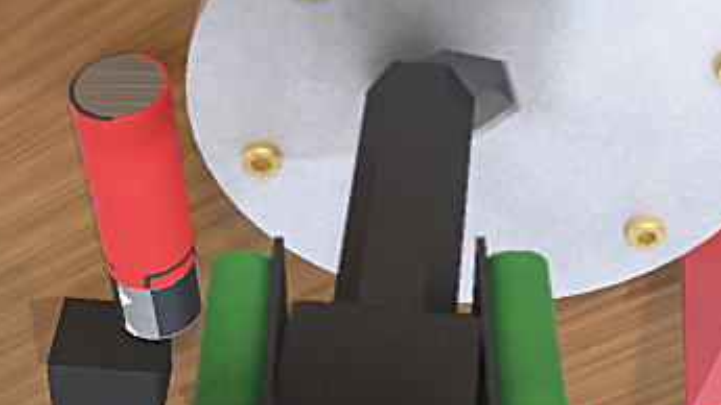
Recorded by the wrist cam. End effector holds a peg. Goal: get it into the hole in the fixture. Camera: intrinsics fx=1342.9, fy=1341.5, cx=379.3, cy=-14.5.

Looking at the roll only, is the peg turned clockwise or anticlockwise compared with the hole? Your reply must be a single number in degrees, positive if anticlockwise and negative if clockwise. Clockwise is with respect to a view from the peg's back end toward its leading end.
15

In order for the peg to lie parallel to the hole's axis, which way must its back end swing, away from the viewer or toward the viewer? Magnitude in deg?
toward, 5°

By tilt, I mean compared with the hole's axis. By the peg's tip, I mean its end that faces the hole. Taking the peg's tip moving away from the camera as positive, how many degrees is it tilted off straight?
-5°

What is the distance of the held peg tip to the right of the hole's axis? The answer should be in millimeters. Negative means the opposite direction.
-4.4

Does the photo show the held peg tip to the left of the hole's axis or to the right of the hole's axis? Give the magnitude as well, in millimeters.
left, 4.4 mm

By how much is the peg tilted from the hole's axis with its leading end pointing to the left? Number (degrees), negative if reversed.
-5

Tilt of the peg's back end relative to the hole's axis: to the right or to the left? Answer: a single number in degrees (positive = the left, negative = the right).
5

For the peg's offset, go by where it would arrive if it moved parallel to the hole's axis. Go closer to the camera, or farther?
Farther.

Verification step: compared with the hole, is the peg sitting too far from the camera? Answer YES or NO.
NO

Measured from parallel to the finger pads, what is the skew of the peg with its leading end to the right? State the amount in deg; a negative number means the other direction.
6
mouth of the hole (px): (457, 95)
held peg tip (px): (420, 94)
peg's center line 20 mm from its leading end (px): (404, 229)
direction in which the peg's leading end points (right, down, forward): [0.11, -0.68, 0.72]
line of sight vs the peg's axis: 48°
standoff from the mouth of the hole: 1.4 mm
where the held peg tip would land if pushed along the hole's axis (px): (420, 87)
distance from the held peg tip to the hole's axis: 4.7 mm
